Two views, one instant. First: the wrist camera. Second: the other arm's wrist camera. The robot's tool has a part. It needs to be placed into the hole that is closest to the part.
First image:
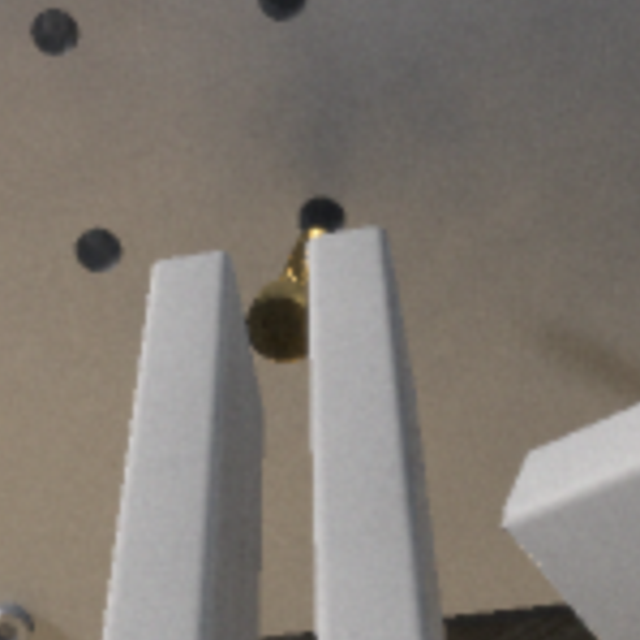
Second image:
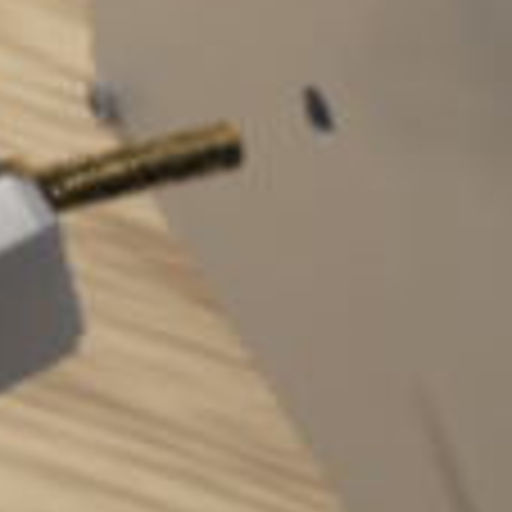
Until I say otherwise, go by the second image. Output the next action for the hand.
Tilt the part's back end 6° toward the bottom of the picture, pivoting on its tip. Then guide it straight in.
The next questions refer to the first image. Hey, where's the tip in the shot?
(317, 248)
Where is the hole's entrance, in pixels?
(321, 219)
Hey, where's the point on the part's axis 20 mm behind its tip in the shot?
(288, 313)
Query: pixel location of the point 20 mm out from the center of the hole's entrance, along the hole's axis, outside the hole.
(311, 288)
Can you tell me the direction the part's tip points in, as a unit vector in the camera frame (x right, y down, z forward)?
[0.16, -0.14, 0.98]
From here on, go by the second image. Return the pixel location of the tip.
(235, 143)
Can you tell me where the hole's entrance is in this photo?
(318, 113)
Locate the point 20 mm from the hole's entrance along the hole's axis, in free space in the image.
(129, 183)
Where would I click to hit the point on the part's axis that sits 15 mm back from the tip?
(86, 180)
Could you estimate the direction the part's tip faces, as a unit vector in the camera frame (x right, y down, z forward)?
[0.92, -0.21, 0.32]
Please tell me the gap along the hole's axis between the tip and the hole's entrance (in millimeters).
8.9 mm
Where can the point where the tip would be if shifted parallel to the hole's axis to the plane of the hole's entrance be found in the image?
(318, 113)
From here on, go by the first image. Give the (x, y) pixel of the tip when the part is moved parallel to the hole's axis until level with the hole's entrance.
(321, 220)
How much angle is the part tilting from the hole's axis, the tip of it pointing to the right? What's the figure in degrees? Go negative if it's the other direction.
+5
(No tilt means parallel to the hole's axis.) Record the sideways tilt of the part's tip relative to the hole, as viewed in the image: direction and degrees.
Right, 5°
